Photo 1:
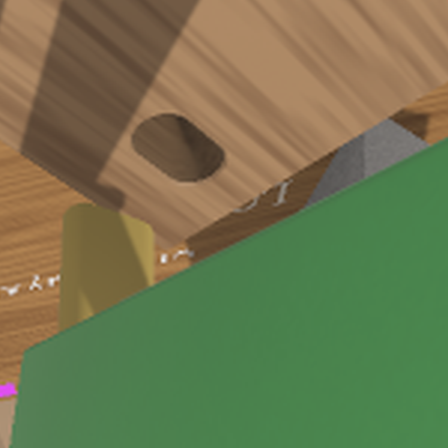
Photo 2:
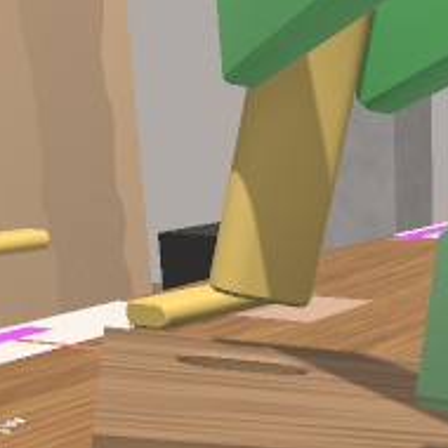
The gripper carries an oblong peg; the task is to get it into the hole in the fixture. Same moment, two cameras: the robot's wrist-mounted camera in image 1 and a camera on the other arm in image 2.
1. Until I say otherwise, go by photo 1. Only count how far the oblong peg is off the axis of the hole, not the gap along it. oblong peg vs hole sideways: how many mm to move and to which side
11.7 mm, right

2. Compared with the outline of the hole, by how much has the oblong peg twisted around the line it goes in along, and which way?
Anticlockwise, 21.0°.

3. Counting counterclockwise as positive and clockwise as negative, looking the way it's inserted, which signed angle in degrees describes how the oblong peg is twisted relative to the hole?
21.0°

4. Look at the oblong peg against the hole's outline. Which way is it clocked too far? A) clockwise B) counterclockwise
B

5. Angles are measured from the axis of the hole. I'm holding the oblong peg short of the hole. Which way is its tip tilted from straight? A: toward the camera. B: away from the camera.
B

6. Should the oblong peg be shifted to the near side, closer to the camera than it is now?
Yes

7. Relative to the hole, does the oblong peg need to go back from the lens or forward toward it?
Forward toward the lens, 5.1 mm.

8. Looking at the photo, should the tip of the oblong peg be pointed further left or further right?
It should be pointed further left.

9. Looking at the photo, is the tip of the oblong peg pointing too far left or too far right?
It's pointing too far right.
